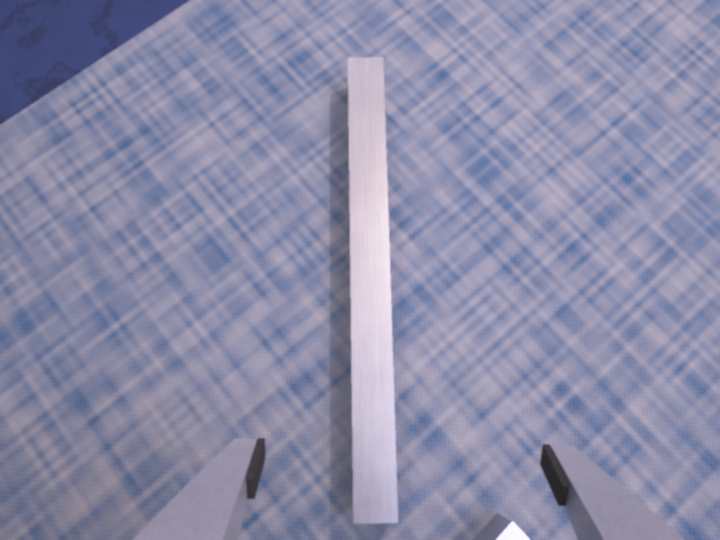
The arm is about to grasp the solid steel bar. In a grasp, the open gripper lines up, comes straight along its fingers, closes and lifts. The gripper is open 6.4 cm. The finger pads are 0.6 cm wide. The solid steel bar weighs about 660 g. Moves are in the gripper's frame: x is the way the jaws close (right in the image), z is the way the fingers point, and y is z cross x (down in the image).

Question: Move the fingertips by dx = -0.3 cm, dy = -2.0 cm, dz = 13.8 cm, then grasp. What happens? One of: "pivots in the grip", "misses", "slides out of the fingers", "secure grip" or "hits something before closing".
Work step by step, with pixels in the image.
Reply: Open fingertips: [309, 220] and [451, 223]
Their height above the table: 1.9 cm
Way in: clear.
The fingers overlap it by 0.8 cm from their tips.
Width at the pads: 1.7 cm
Once gripped, the pads press on it head-on.
Weight: about 660 g
Center of mass: [369, 270]
The pads can hold that.
Answer: secure grip
